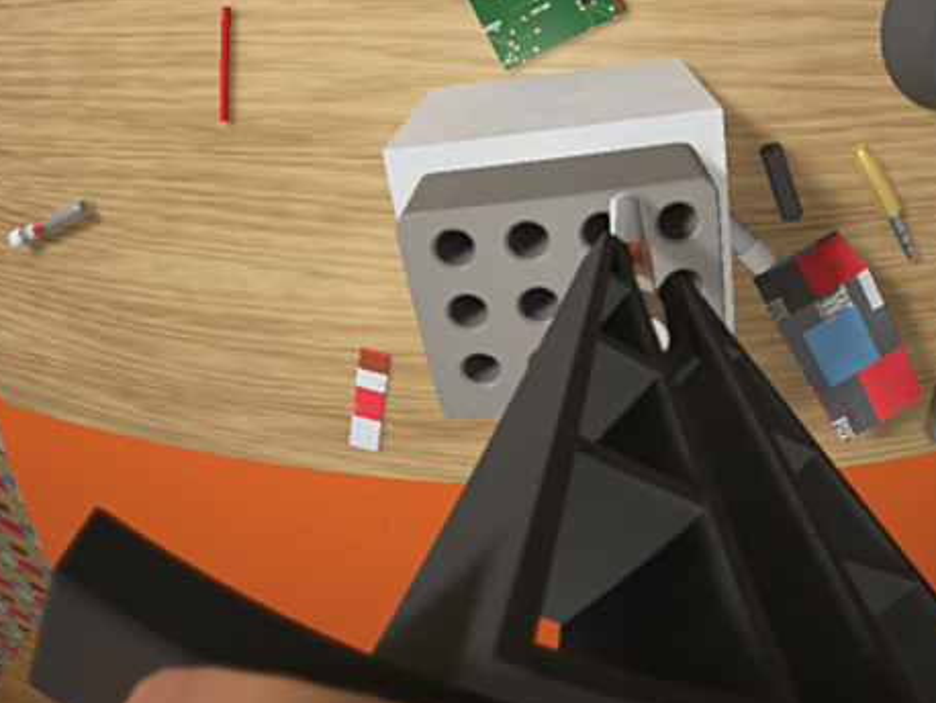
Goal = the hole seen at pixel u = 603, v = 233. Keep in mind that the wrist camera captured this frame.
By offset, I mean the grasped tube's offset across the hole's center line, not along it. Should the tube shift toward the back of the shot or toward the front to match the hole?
Toward the back
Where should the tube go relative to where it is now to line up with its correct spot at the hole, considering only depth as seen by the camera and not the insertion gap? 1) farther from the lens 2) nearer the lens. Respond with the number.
1
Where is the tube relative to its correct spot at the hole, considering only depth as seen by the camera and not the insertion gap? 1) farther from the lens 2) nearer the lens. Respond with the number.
2
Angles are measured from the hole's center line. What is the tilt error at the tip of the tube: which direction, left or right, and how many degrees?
Right, 3.0°
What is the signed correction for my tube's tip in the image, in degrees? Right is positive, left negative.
-3.0°
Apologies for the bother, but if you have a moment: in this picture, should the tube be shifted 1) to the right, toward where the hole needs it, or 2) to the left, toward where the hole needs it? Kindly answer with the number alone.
2
